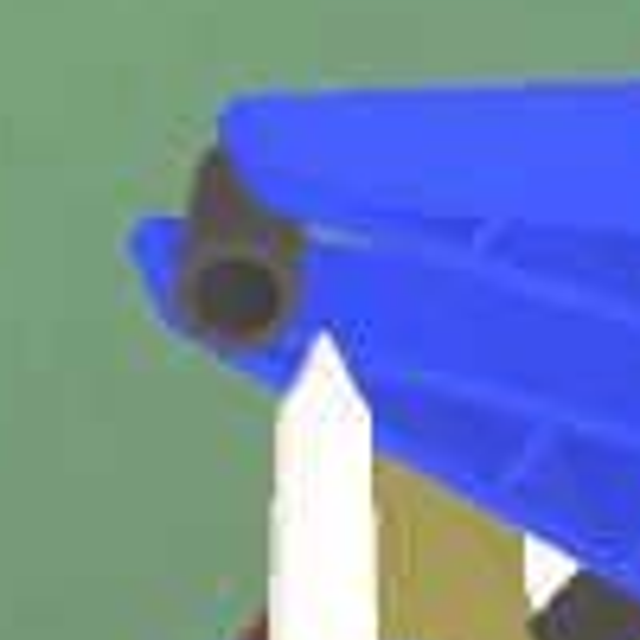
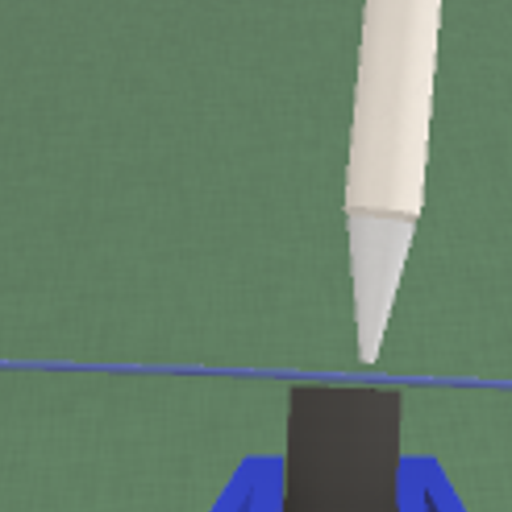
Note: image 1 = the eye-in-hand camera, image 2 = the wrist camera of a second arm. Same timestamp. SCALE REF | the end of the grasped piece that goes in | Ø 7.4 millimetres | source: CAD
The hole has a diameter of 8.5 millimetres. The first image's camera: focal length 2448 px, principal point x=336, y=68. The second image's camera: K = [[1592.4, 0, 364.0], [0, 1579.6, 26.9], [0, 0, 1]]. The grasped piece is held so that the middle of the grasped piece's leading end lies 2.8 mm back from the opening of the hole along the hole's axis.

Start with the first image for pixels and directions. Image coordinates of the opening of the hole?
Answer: x=236, y=296

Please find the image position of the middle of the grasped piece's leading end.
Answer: x=323, y=340

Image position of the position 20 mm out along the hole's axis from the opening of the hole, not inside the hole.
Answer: x=220, y=406

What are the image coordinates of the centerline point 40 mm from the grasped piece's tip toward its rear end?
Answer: x=322, y=568

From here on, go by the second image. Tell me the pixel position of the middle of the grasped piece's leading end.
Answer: x=367, y=362

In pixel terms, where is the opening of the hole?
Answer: x=345, y=387

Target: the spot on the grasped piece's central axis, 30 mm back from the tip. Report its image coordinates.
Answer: x=394, y=88

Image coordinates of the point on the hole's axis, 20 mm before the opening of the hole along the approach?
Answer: x=353, y=209

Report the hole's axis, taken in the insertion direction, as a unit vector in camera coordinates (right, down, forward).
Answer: [-0.04, 0.97, -0.22]

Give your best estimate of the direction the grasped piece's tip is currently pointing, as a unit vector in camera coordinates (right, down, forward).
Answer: [-0.10, 0.97, -0.22]

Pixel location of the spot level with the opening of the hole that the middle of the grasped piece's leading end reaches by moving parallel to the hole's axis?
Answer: x=366, y=389

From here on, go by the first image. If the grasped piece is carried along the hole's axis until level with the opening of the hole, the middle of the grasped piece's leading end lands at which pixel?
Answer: x=324, y=325

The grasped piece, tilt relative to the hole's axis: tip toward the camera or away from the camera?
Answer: away

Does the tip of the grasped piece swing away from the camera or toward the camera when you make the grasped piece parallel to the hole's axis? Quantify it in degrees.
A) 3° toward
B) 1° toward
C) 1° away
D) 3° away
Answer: A

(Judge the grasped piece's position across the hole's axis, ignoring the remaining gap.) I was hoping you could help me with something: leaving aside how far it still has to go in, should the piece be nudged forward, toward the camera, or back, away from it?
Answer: forward

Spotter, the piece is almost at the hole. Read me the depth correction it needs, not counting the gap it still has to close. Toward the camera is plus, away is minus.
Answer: +2.1 mm

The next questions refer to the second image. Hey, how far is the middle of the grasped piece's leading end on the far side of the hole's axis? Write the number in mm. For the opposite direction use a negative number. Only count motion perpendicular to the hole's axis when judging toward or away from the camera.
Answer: -8.7

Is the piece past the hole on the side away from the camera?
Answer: No
